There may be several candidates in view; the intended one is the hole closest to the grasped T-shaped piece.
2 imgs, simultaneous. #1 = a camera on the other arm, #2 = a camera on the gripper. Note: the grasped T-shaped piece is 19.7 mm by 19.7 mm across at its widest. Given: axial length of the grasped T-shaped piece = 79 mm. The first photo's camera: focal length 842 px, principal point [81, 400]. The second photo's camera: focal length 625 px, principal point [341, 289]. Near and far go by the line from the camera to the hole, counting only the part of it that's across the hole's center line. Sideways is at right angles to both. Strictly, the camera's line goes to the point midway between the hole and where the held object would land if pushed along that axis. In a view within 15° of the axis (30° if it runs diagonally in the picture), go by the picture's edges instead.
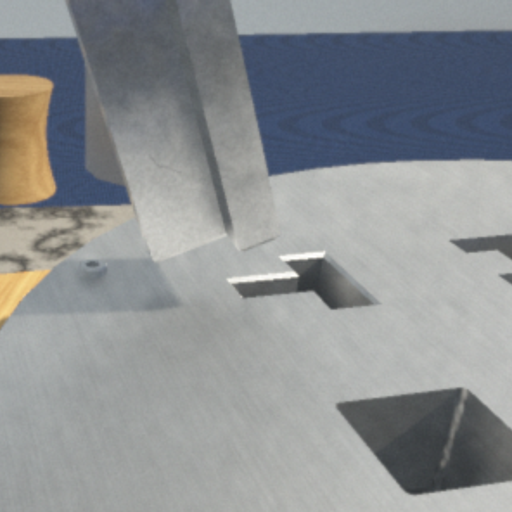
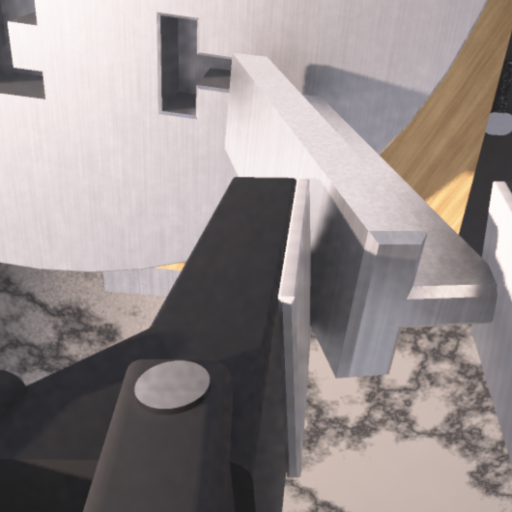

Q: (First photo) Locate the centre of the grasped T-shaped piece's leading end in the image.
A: [206, 238]
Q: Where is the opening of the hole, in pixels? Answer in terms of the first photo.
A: [293, 282]
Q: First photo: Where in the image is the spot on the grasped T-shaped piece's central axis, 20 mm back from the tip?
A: [175, 126]
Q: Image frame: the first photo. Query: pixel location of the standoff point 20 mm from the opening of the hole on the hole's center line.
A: [310, 169]
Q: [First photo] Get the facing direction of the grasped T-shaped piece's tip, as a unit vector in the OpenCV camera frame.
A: [0.32, 0.75, 0.58]
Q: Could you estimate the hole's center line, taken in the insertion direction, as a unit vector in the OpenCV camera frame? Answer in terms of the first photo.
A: [0.01, 0.83, 0.55]
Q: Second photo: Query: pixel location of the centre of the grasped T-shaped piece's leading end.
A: [273, 104]
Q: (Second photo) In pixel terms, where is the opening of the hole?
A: [207, 72]
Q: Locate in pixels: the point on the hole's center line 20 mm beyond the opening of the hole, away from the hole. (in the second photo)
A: [188, 95]
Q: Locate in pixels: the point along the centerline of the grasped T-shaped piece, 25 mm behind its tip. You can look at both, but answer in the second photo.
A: [305, 146]
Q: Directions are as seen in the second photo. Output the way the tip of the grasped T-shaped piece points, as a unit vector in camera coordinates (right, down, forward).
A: [-0.32, -0.53, 0.78]
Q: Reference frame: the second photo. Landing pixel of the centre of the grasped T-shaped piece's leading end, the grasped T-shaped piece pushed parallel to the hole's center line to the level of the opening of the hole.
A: [277, 94]
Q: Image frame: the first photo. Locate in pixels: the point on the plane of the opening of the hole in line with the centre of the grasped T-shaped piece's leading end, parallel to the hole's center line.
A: [202, 284]
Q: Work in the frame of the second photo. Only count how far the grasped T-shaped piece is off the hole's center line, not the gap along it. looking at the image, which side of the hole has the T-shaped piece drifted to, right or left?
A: right
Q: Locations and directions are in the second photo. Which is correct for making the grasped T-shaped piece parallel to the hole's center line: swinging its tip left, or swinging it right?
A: right
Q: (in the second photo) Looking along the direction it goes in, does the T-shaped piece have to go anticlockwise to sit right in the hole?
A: Yes
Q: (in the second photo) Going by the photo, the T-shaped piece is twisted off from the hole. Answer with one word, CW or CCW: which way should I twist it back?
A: CCW
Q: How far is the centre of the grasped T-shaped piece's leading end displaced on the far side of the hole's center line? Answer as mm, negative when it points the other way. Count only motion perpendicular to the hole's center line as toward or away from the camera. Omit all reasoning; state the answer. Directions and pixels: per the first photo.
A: -4
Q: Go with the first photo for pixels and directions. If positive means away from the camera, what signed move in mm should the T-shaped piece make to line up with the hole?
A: +4 mm
